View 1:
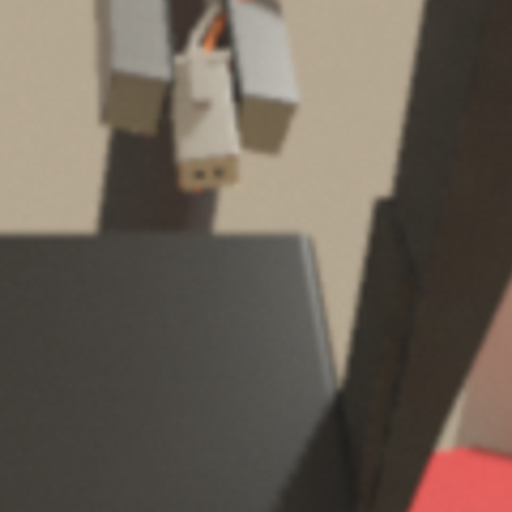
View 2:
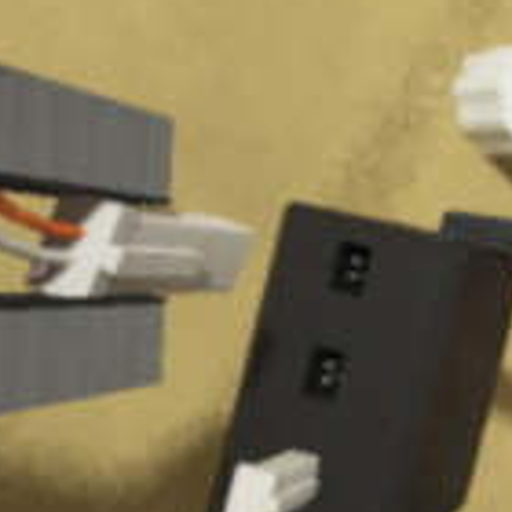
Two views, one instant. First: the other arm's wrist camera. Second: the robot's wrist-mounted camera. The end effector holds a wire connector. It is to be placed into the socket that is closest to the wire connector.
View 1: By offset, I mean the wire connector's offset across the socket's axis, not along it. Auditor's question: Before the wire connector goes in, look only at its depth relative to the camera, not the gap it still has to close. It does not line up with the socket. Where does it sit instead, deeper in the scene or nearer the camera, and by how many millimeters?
Deeper in the scene, 2 mm
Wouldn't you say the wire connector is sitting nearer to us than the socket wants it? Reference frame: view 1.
No
